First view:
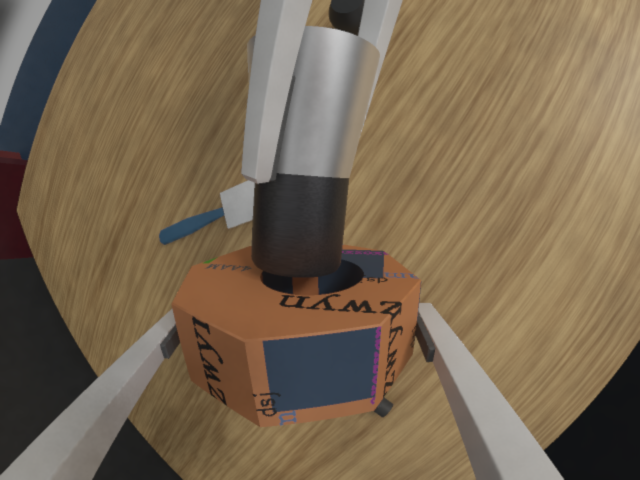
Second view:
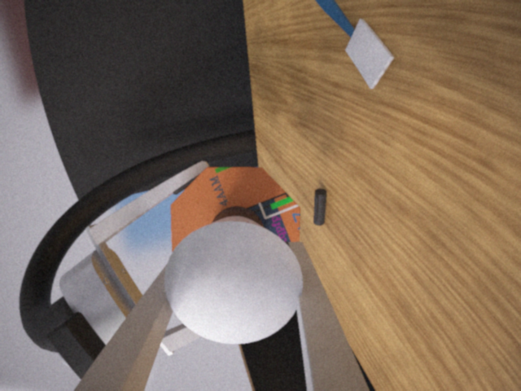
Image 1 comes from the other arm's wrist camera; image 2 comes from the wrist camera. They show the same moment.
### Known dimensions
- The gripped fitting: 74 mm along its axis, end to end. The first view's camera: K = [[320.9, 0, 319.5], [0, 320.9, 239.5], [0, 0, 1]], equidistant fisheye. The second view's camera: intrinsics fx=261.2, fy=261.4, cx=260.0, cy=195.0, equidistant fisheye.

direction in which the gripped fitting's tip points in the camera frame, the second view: [-0.07, -0.11, 0.99]

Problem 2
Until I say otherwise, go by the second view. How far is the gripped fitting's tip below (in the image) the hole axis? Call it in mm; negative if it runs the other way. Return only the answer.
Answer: -6
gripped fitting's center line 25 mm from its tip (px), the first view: (300, 192)
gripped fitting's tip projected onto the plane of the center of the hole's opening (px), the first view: (296, 270)
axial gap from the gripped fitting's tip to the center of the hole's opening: 3 mm

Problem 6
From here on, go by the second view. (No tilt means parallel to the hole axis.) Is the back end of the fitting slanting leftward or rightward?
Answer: It slants rightward.
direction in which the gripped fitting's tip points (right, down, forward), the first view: [-0.09, 0.97, 0.23]
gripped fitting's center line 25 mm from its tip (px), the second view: (236, 244)

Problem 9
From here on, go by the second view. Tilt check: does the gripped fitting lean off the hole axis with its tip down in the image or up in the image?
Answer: up

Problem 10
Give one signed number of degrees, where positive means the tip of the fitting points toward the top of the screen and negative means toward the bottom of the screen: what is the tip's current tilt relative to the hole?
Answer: 4.0

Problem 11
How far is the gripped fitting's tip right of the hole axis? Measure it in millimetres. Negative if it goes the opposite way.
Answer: -1
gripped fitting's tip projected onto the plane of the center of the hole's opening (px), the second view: (237, 231)
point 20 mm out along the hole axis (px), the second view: (234, 249)
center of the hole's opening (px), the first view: (311, 273)
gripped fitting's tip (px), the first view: (295, 262)
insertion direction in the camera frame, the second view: [0.02, -0.04, 1.00]
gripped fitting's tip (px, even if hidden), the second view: (237, 232)
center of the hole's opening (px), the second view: (238, 241)
